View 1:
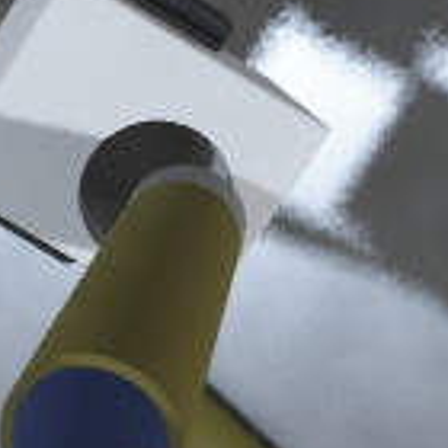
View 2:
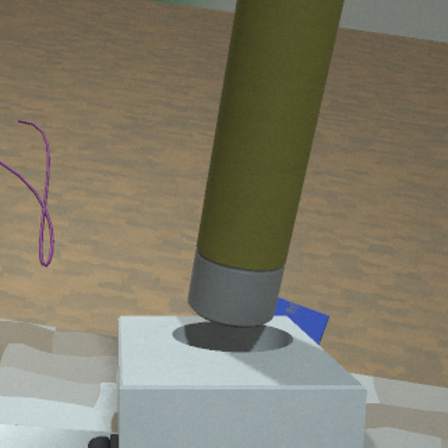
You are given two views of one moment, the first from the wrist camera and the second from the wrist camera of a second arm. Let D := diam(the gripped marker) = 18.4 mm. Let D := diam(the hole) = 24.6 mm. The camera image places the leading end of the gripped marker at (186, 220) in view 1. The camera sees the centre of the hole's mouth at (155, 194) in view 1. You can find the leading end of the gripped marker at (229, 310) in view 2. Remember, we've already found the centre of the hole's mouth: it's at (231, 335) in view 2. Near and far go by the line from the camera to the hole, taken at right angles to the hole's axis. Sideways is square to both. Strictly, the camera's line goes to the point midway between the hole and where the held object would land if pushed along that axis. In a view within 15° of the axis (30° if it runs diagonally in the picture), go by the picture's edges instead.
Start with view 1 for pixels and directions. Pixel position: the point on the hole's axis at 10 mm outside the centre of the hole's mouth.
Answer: (163, 210)
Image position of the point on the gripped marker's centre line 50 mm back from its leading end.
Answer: (147, 309)
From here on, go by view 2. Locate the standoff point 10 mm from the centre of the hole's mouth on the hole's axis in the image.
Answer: (233, 287)
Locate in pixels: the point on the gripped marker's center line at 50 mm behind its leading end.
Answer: (277, 65)
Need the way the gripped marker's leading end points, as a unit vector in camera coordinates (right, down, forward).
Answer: [-0.11, 0.92, 0.39]
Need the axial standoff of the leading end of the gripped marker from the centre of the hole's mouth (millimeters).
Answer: 4.1 mm
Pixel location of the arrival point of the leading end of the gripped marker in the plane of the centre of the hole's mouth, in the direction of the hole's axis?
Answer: (229, 328)
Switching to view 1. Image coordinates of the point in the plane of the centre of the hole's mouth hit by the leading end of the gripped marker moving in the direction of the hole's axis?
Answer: (182, 213)
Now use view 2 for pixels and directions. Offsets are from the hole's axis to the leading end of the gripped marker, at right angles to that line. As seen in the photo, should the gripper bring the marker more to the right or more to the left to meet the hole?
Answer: It should bring it more to the right.
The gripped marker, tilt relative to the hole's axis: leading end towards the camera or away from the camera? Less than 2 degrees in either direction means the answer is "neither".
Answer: away
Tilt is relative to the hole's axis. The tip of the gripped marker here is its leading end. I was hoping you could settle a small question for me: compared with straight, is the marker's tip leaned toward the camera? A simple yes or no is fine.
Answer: No
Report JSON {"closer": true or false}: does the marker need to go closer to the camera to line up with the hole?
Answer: {"closer": true}
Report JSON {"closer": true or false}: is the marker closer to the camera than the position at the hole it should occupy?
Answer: {"closer": false}
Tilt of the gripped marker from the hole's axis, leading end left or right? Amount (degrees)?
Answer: left, 8.2 degrees
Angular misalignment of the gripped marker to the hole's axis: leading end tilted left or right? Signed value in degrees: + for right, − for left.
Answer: -8.2
